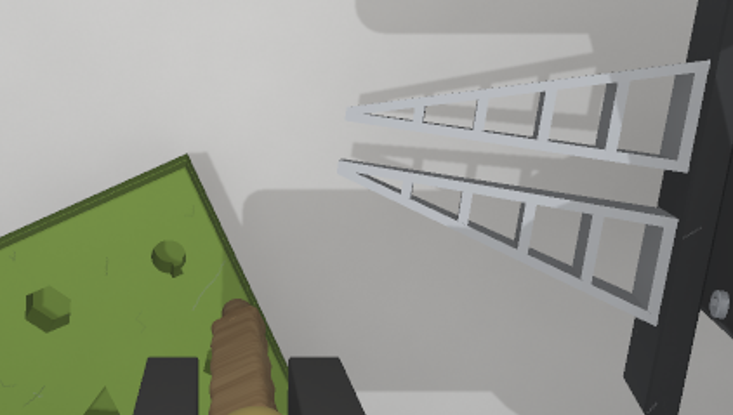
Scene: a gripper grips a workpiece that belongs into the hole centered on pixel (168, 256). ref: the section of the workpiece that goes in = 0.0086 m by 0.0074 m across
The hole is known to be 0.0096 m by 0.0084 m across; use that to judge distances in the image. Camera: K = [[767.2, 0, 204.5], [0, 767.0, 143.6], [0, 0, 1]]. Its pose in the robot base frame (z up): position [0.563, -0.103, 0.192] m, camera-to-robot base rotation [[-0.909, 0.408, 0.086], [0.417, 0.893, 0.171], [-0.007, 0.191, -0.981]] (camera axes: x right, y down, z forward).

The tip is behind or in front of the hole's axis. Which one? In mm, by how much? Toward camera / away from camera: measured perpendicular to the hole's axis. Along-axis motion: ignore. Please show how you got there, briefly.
Tip at x=237, y=313, hole at x=168, y=256
Gap along the axis ≈ 10.0 mm
Pushed straight in, it lands at x=236, y=296
Its miss has a component of 37.9 px away from the viewer
Scale that way ≈ 3.93 px/mm
Offset = 37.9 / 3.93 = 9.6 mm
Answer: Behind, 9.6 mm

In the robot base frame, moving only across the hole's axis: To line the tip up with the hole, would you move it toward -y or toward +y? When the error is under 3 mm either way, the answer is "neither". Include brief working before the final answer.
Move to the right ≈ -16.5 mm, along [-0.90, 0.44, 0.00]
Move away from the viewer ≈ -9.7 mm, along [0.44, 0.90, 0.00]
y: -16.5 × 0.44 + -9.7 × 0.9 = -16.0 mm
Answer: -y

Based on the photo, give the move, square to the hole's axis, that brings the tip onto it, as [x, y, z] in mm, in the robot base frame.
[10.6, -16.0, 0.0]

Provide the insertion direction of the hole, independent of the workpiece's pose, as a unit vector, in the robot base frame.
[0.00, 0.00, -1.00]

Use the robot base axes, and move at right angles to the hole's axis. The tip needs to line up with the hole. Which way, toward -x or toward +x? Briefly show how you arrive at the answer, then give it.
Move to the right ≈ -16.5 mm, along [-0.90, 0.44, 0.00]
Move away from the viewer ≈ -9.7 mm, along [0.44, 0.90, 0.00]
x: -16.5 × -0.9 + -9.7 × 0.44 = 10.6 mm
Answer: +x

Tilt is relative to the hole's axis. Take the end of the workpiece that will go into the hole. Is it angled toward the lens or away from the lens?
Away from the lens

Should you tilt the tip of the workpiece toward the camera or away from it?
toward

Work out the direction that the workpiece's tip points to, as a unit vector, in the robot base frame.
[0.01, 0.05, -1.00]
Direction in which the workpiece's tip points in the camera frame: [0.02, -0.15, 0.99]
